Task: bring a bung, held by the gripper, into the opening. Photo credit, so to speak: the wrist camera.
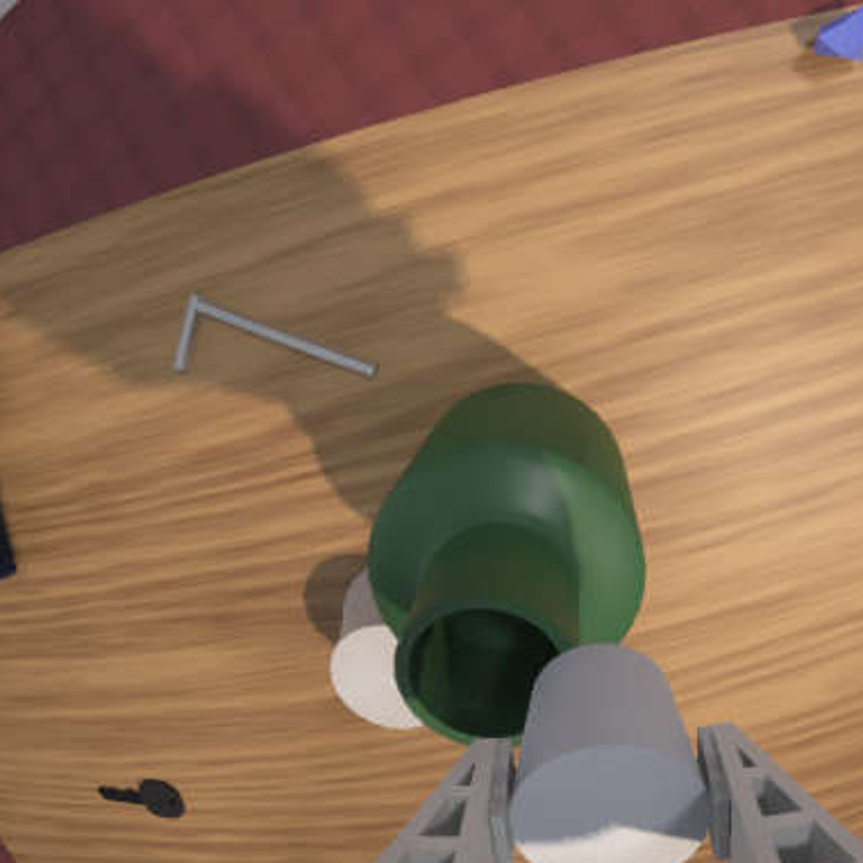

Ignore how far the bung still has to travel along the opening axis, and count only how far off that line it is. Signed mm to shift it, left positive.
23.1 mm
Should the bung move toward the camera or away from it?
toward
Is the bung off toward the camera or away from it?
away
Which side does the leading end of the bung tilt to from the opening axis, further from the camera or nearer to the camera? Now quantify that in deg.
1 deg further
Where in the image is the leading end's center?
(601, 701)
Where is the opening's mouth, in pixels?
(486, 676)
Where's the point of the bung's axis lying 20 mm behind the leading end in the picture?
(605, 758)
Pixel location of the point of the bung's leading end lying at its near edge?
(606, 643)
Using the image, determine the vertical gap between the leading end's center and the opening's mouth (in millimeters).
0.3
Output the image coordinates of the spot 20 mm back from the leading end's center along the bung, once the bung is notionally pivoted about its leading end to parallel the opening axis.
(605, 759)
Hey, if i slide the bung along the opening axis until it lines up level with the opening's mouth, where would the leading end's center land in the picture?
(601, 700)
